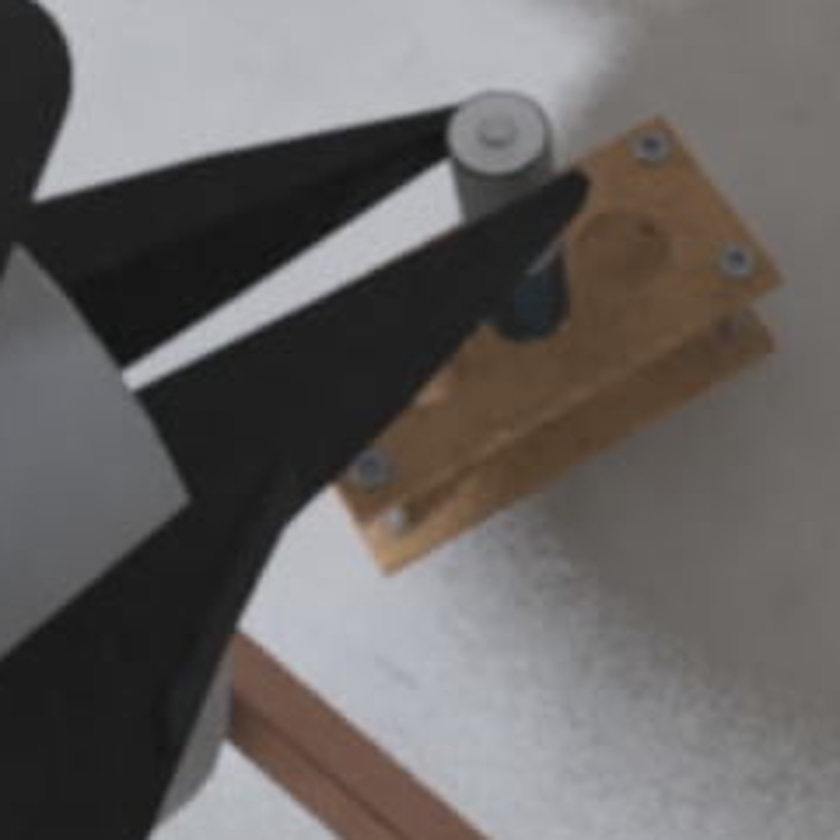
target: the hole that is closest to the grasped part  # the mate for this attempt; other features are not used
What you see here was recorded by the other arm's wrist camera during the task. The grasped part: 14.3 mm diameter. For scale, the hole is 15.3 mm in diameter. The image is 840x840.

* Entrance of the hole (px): (524, 302)
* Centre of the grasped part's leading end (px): (525, 303)
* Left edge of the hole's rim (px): (476, 311)
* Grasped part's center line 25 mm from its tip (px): (512, 225)
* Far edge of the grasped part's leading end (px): (518, 265)
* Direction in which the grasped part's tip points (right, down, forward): [-0.03, 0.49, 0.87]
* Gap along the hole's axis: 0.2 mm
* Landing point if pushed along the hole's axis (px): (525, 304)
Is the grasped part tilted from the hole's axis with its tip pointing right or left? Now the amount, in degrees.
0°
